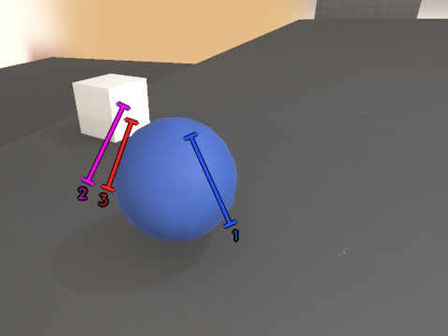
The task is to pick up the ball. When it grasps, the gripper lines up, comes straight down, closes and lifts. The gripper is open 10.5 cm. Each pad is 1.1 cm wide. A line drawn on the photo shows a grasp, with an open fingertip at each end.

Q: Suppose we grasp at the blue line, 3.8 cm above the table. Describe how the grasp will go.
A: It's held firmly, and lifts cleanly.
